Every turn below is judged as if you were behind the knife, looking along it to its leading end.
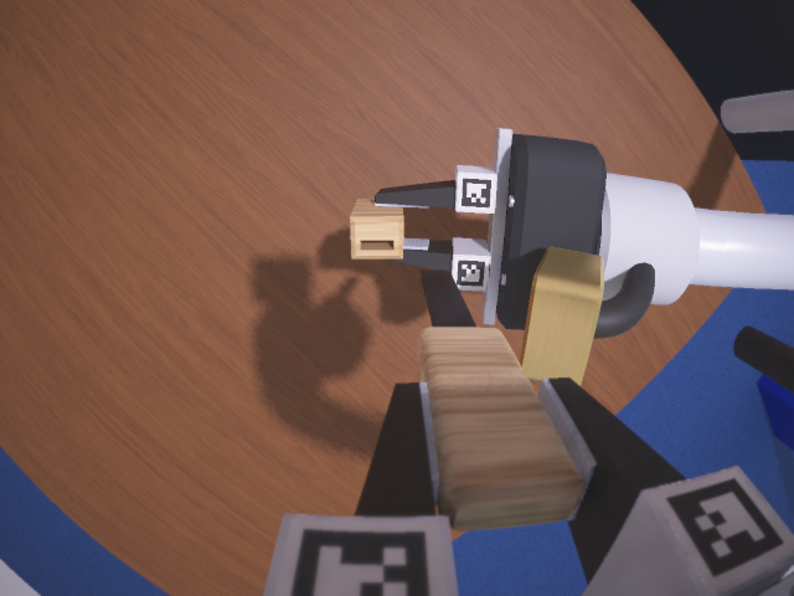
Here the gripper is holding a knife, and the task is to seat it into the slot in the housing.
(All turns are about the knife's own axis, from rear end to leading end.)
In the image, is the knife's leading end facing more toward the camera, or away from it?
Away
